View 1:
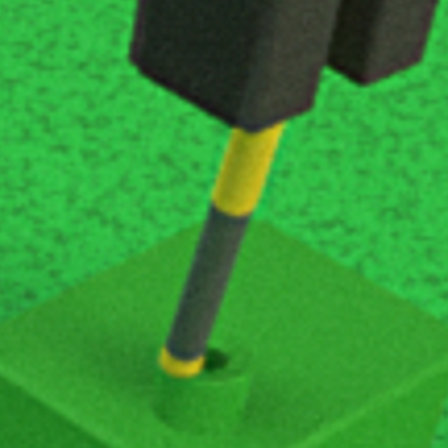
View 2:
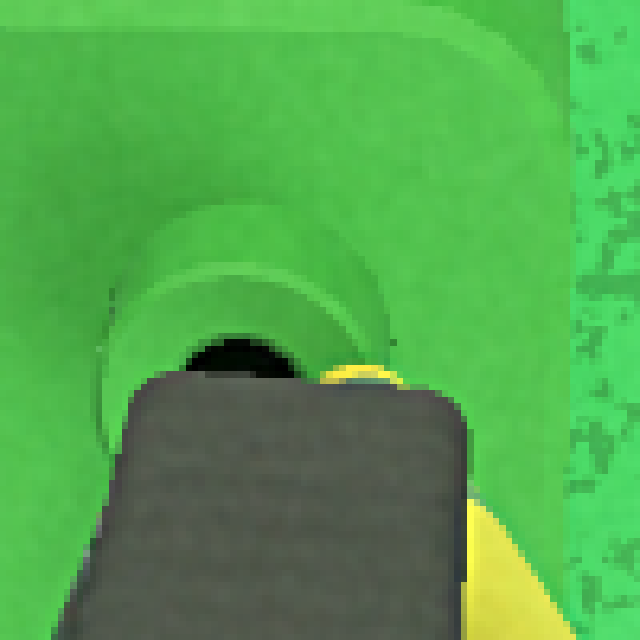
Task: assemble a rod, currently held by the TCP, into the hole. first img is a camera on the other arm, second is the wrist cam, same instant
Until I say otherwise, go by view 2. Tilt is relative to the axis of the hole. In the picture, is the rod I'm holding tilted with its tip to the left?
Yes
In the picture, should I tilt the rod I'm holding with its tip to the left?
No
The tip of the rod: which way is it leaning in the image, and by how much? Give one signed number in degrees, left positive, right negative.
6°
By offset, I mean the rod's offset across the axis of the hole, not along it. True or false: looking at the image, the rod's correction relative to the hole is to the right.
False
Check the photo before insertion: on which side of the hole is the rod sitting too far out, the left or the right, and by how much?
The right, 5 mm
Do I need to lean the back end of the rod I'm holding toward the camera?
No.
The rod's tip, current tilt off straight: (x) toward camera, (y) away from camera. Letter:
y
